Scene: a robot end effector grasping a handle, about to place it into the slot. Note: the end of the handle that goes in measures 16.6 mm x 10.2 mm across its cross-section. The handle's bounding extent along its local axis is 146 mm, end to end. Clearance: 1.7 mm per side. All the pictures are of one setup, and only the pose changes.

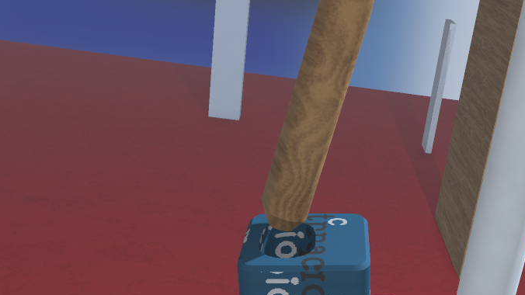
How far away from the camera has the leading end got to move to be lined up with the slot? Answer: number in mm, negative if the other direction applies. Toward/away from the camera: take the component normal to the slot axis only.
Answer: -5.2
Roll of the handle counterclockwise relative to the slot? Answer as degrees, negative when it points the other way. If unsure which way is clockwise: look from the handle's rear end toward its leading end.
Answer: 15.0
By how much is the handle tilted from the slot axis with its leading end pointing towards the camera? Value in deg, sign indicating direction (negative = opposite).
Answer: 4.9
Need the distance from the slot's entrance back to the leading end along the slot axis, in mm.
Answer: 2.0 mm

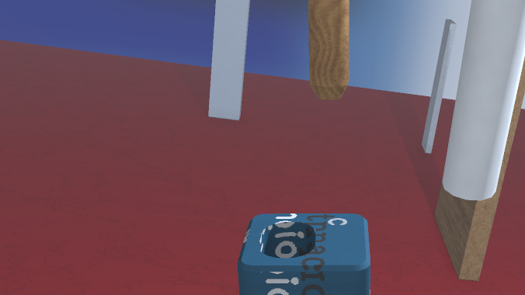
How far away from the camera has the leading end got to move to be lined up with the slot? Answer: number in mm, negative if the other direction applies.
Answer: -31.1
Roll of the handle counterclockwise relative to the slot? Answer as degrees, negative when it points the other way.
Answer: -2.5
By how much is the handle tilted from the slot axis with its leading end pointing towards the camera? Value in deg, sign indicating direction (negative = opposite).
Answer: 5.0
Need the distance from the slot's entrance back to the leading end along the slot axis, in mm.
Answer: 27.3 mm

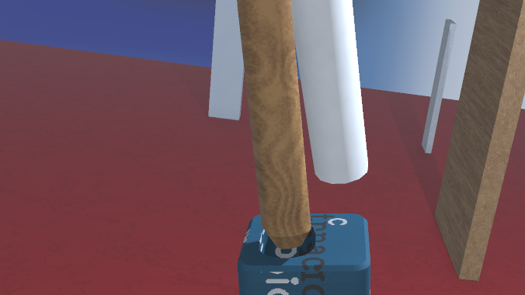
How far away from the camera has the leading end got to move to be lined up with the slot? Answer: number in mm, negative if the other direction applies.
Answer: 5.4
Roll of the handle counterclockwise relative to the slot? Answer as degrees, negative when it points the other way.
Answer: 18.0
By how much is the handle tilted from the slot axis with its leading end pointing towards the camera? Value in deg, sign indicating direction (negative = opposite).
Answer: 8.0
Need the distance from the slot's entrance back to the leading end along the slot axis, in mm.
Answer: 1.9 mm

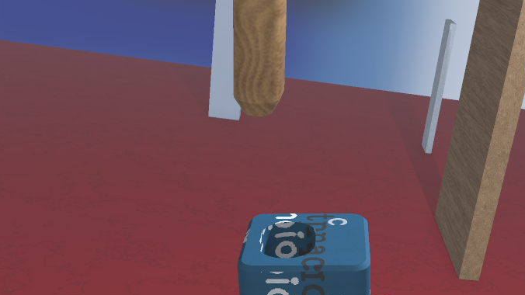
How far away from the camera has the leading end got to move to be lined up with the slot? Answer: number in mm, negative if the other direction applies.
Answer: 0.2
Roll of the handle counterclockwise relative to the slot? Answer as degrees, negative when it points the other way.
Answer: -2.2
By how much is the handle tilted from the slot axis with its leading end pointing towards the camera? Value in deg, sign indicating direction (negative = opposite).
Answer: -2.8
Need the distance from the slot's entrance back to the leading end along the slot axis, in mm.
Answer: 32.9 mm

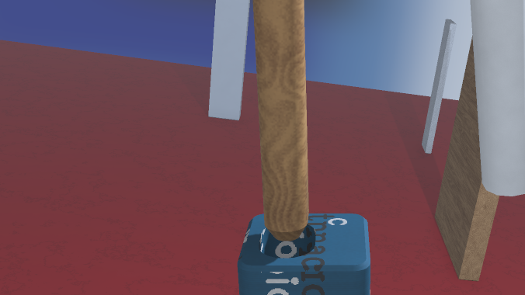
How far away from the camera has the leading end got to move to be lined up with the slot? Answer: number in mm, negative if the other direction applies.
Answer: 0.0
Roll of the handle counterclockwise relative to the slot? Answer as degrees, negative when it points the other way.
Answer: 0.0
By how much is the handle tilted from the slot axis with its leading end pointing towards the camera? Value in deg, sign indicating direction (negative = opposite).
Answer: 0.0
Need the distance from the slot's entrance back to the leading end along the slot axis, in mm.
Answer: 1.9 mm

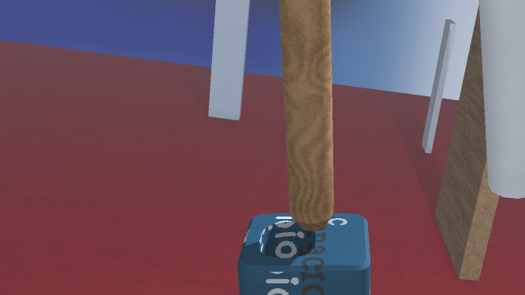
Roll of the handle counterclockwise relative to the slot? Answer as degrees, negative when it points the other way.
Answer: -0.2
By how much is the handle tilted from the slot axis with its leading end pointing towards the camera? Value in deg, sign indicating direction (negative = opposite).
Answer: -5.5
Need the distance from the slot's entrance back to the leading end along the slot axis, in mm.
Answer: 5.0 mm

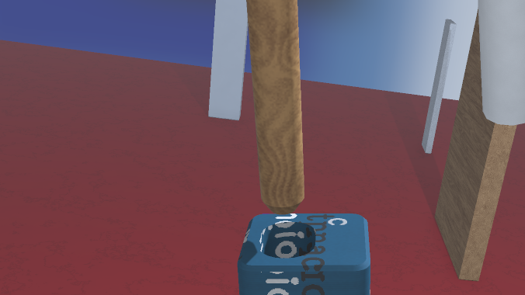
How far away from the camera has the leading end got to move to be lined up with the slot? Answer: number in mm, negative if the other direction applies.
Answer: -2.7
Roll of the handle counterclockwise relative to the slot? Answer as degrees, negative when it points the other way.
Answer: 8.5
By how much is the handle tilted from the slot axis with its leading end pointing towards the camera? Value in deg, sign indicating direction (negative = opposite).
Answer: -6.9
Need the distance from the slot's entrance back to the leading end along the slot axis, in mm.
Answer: 8.2 mm

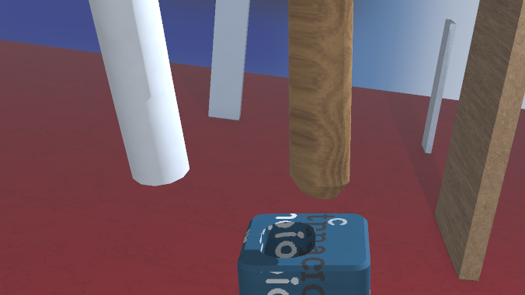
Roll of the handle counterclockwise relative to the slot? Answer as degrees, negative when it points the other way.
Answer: 39.1
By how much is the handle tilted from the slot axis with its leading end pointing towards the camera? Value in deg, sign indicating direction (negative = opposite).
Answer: 4.5
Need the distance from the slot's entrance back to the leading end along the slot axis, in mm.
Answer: 12.0 mm
